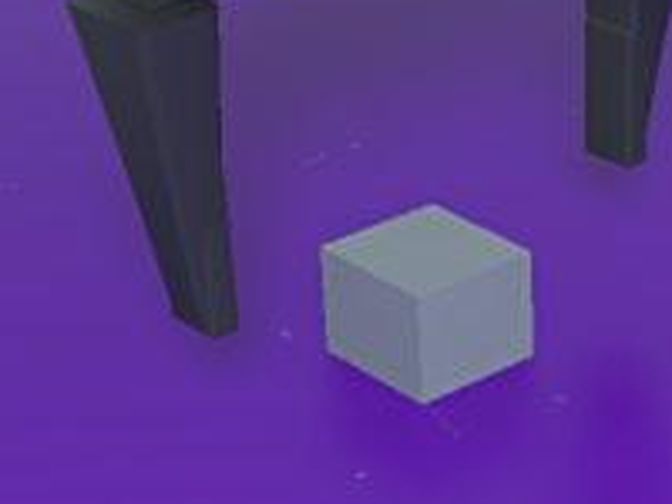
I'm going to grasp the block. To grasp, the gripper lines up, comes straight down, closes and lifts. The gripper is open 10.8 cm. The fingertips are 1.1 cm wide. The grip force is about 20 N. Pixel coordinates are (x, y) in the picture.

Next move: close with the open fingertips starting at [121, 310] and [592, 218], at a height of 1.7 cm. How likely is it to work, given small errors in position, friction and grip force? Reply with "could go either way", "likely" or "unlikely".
could go either way
